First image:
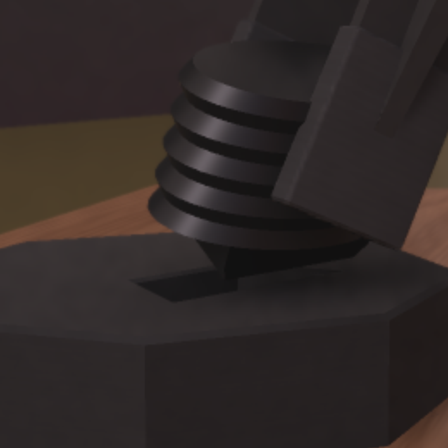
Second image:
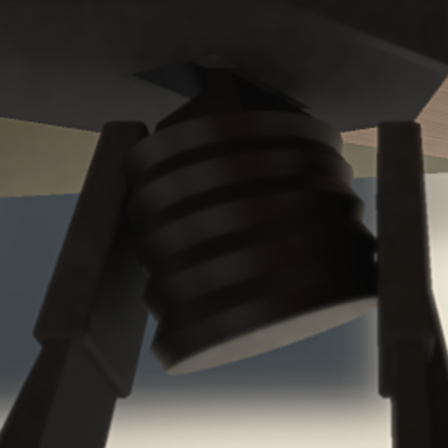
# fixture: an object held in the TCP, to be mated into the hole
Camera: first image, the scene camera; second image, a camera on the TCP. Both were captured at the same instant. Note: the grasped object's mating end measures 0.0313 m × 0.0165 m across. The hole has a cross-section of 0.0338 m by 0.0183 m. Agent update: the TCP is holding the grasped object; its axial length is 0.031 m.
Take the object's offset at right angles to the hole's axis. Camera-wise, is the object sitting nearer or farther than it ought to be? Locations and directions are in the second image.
nearer

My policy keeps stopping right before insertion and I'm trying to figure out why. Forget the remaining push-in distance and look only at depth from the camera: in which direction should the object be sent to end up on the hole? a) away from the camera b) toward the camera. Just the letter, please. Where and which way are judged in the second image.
a

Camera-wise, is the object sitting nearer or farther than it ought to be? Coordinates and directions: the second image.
nearer

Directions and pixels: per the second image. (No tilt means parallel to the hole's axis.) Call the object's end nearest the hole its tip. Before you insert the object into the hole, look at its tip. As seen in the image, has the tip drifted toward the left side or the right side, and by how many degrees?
The left side, 17.9 degrees

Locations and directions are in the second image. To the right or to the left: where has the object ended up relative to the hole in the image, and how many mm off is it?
To the right, 3.0 mm

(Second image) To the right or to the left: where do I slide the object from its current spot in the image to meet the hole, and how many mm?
To the left, 3.0 mm

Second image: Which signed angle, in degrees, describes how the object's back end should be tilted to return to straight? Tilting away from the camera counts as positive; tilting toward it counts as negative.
+10.8°

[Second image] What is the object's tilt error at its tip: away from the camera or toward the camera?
The tip is off by 10.8° away from the camera.
